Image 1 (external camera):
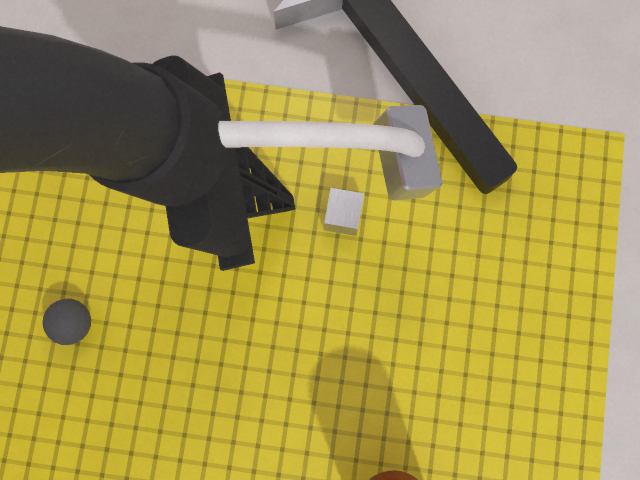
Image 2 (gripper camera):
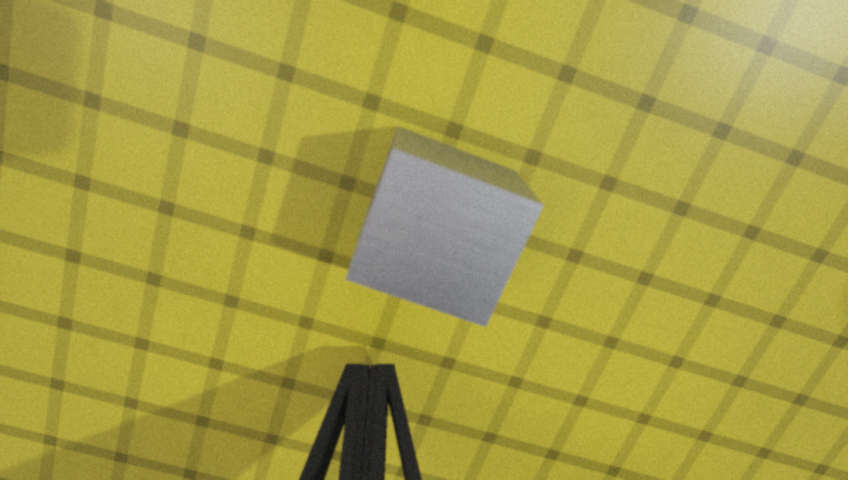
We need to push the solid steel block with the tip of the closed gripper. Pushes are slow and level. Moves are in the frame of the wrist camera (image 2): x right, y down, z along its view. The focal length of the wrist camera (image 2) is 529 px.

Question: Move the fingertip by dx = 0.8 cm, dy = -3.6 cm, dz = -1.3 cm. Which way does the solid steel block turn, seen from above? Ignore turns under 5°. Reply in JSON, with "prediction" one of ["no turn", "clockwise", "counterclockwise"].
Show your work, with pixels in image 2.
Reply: The push goes from (370, 373) to (405, 212).
In image 2, it goes mostly up.
The center of mass is at (439, 220). Projected to the push's height, it's at (438, 213).
The push's line passes left of the center of mass.
Pushing up, left of the center of mass, turns it clockwise.
Answer: {"prediction": "clockwise"}

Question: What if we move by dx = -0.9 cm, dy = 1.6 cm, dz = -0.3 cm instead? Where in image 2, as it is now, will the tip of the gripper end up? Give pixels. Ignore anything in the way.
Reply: (330, 450)
